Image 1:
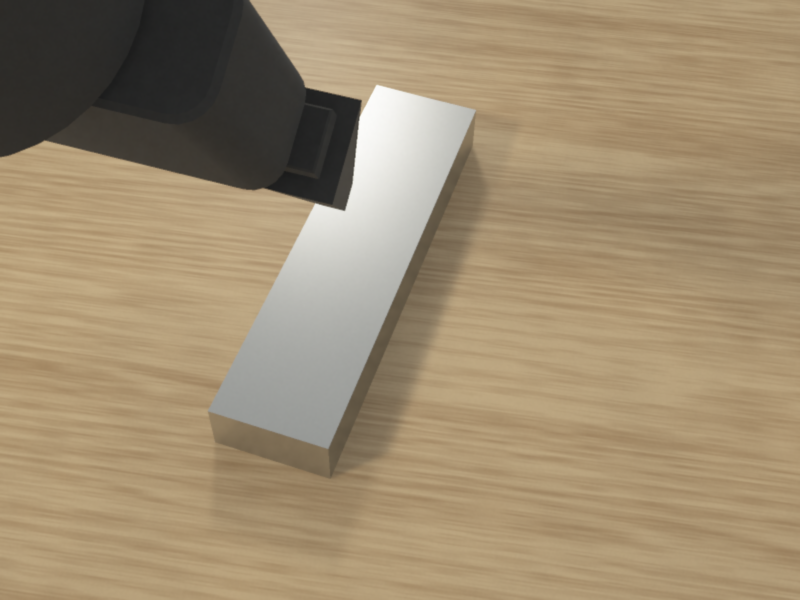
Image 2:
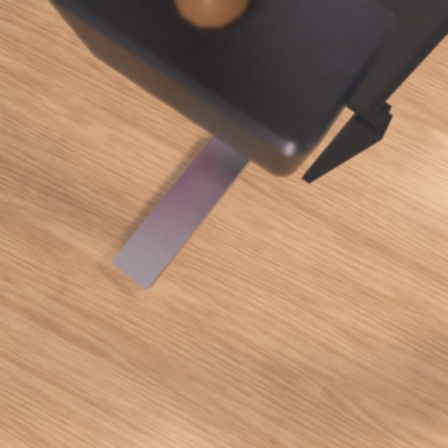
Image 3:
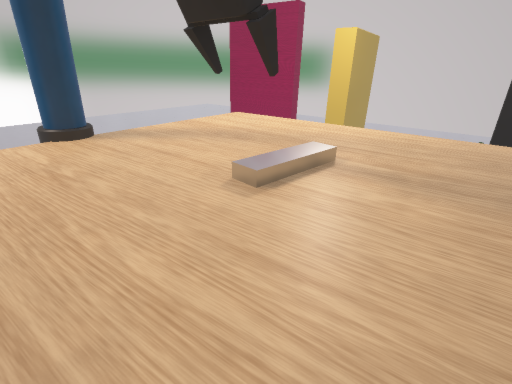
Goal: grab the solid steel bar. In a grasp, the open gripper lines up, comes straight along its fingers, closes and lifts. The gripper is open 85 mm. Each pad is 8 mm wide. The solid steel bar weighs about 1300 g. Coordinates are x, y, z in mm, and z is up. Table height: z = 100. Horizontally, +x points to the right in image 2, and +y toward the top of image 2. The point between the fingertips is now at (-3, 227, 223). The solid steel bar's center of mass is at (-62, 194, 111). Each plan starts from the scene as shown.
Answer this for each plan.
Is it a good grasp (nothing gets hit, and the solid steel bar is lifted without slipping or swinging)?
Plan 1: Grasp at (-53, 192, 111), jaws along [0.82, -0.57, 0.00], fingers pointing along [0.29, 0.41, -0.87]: Yes.
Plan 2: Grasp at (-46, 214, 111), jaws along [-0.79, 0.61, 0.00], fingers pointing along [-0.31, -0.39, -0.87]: No.
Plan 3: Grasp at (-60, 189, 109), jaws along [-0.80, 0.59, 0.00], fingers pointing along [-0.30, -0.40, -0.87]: Yes.
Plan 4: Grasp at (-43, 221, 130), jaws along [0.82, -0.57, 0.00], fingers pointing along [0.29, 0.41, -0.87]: No.
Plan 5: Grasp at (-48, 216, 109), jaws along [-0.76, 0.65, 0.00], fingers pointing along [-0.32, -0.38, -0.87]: No.
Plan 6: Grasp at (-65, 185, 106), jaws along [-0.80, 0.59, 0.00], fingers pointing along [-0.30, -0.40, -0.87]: Yes.
